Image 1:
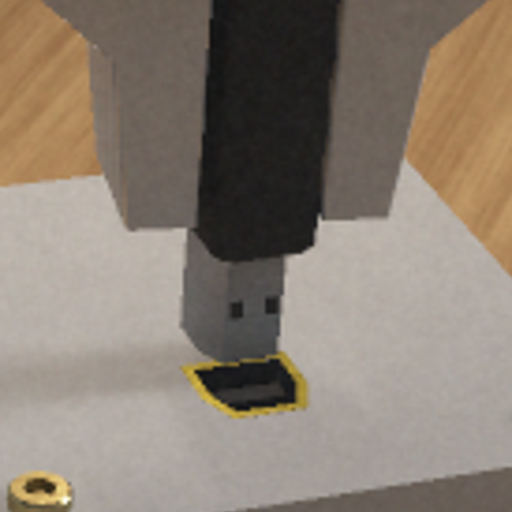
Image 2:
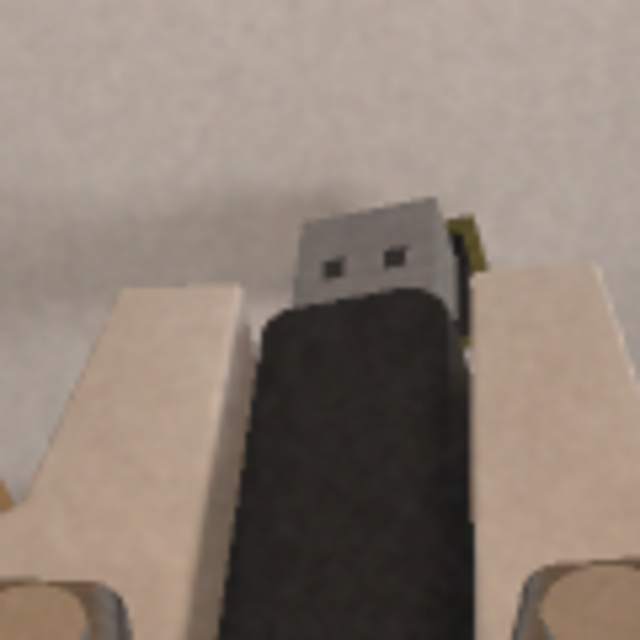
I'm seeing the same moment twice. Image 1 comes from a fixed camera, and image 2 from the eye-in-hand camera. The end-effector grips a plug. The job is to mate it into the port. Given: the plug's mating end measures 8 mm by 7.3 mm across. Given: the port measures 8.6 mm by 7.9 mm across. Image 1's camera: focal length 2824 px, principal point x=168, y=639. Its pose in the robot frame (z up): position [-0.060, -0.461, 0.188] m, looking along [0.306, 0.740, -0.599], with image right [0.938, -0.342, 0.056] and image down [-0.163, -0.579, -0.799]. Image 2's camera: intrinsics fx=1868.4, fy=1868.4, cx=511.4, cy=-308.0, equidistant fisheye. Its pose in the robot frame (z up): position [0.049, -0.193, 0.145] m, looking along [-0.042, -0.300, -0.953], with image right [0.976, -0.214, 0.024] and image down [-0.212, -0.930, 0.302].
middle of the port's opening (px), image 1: x=251, y=385
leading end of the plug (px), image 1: x=234, y=341
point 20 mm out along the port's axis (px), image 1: x=268, y=192
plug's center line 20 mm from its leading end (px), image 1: x=250, y=147
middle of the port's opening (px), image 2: x=407, y=294
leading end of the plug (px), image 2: x=385, y=257
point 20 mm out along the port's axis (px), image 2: x=398, y=516
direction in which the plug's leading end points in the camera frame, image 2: [-0.02, -0.30, 0.95]
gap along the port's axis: 2 mm
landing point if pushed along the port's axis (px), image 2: x=386, y=237
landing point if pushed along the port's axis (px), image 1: x=232, y=361

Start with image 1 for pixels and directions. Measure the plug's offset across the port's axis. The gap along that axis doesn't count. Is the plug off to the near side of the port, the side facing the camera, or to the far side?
far

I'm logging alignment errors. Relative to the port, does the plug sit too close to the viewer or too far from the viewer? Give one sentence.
It sits too far from the viewer.

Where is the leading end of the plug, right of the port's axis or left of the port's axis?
left

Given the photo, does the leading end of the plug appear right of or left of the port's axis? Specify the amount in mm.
left, 2 mm
